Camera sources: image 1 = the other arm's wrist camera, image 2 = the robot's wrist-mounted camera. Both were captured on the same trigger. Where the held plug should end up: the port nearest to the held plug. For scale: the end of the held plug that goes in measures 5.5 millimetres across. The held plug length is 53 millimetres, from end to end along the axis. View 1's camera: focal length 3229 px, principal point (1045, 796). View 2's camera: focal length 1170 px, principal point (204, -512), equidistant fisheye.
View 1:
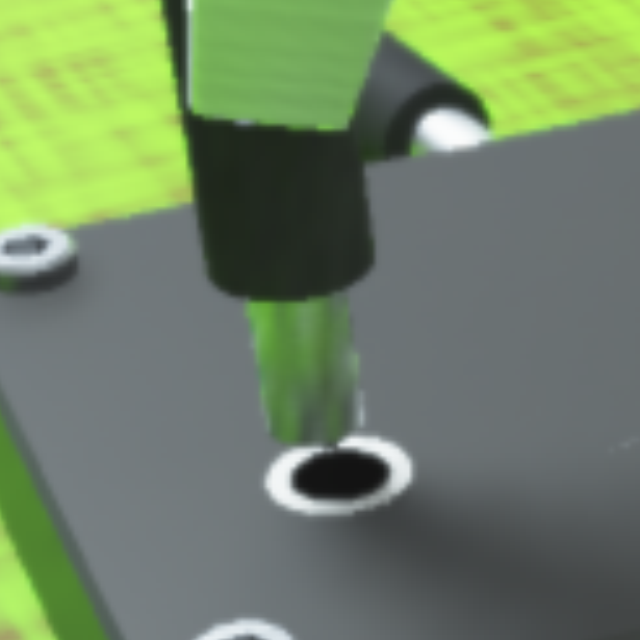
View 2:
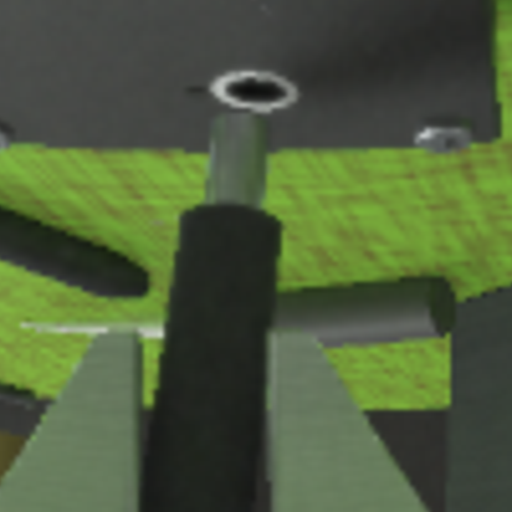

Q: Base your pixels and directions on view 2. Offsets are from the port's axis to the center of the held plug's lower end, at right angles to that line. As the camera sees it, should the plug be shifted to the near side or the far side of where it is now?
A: the near side
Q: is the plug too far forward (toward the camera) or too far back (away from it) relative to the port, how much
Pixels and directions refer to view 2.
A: too far back, 1 mm
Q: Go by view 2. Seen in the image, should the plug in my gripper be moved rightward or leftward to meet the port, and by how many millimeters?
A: Rightward, 1 mm
